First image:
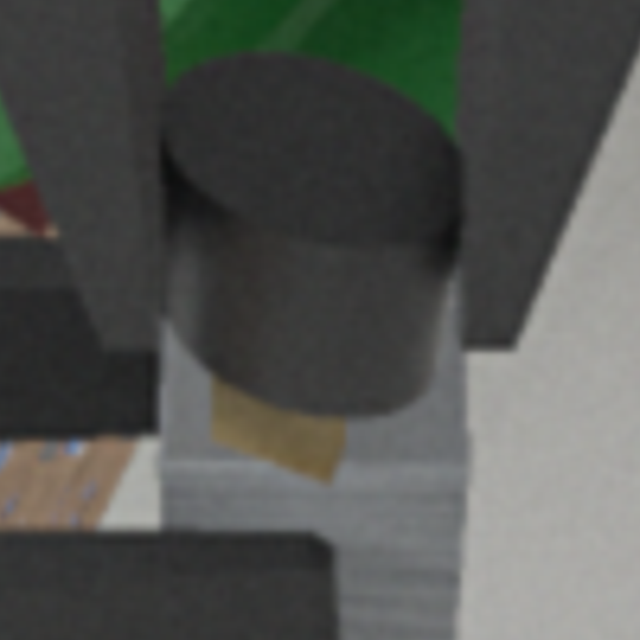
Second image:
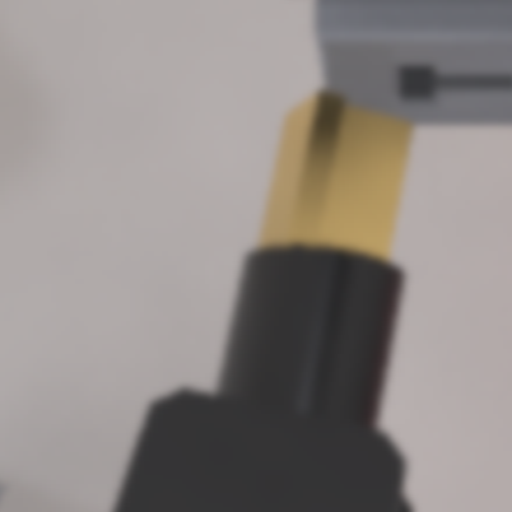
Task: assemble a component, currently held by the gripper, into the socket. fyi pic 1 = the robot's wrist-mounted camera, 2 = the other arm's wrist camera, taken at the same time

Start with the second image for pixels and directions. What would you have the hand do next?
Swing the component's tail end 10° to the right and 2° nearer to the camera, pivoting on its tip. Roll it 22° anticlockwise, as seen from its tail end. Move the component 0.0079 m to the right and 0.0011 m further from the camera. Then push it straight in.
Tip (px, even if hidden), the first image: (294, 411)
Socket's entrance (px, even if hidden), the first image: (314, 341)
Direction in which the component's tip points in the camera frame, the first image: [-0.02, 0.46, 0.89]
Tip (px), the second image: (354, 113)
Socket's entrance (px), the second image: (456, 85)
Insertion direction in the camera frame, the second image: [0.00, -0.91, 0.41]
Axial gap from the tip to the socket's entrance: 0.0027 m
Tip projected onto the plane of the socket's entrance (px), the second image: (355, 80)
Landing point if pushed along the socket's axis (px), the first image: (294, 435)

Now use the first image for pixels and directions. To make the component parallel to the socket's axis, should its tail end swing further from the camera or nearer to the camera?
Further

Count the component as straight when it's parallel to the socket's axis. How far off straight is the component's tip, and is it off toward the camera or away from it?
10°, away from the camera
